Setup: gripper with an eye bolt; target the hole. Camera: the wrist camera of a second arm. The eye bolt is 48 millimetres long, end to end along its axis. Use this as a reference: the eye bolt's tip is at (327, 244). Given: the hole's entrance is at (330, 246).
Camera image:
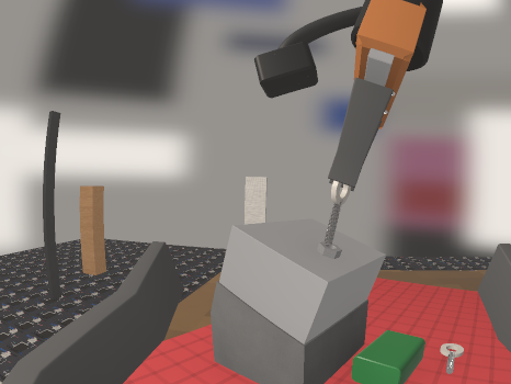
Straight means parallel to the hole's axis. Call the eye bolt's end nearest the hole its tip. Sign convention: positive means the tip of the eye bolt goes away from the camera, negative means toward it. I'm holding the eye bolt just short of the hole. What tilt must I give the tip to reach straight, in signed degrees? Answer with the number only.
7
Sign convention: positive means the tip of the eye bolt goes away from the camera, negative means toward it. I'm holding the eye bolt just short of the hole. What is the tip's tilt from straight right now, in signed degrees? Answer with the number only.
-7
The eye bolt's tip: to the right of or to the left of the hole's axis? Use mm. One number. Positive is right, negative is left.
-2
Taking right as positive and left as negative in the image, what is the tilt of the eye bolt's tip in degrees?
6°
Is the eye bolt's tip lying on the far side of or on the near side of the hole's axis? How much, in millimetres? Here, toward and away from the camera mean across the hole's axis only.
Can't tell exactly from this view: probably between 7 mm to the near side and 4 mm to the far side. A closer look or another angle would help.
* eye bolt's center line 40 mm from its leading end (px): (342, 184)
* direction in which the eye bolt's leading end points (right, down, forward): [-0.23, 0.97, 0.10]
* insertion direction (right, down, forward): [-0.31, 0.92, 0.23]
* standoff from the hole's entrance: 2 mm
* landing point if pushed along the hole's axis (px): (326, 246)
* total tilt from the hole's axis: 9°
